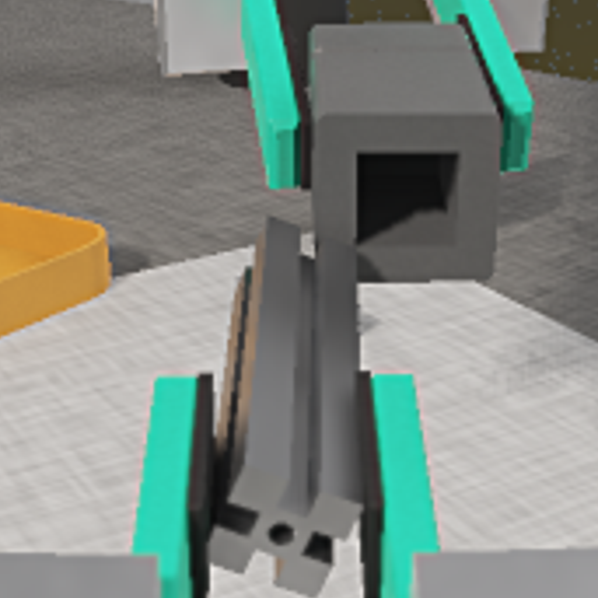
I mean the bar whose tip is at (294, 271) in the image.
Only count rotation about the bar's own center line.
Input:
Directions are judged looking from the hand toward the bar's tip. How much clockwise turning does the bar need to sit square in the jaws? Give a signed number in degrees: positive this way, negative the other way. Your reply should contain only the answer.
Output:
-22.0
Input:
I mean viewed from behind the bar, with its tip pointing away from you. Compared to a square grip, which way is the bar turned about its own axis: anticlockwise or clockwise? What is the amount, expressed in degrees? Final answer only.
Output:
22.0° clockwise
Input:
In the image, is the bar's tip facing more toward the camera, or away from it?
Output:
away
